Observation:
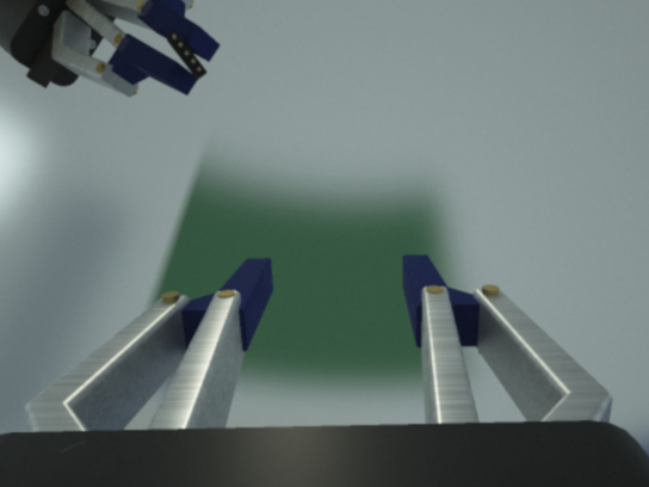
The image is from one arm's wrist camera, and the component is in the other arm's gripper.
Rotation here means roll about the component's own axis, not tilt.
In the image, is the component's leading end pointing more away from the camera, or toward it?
toward

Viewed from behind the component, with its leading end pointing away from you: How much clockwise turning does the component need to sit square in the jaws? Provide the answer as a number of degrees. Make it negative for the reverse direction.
18

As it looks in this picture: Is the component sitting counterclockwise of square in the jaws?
no
